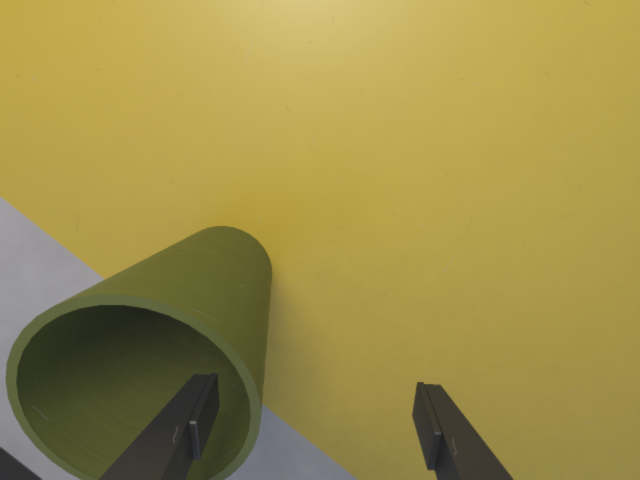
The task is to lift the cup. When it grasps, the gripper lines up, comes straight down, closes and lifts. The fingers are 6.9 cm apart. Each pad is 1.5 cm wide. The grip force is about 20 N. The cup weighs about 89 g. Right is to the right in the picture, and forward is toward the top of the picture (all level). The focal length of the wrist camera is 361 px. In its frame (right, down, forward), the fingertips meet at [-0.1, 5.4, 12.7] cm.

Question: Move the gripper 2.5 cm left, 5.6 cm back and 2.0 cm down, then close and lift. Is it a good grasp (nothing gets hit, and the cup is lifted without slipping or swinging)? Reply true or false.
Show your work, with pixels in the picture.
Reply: Open fingertips: [188, 457] and [339, 463]
Their height above the table: 8.7 cm
Way in: clear.
Between the pads: nothing. They close 0.5 cm to the side of it.
Answer: false

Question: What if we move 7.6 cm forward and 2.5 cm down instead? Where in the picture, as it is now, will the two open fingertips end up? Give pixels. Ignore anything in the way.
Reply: [220, 164] and [415, 171]

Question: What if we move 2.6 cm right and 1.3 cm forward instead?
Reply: [291, 359] and [494, 367]

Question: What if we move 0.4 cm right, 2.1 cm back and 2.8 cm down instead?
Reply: [249, 382] and [404, 388]

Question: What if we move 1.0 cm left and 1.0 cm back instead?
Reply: [192, 411] and [382, 419]
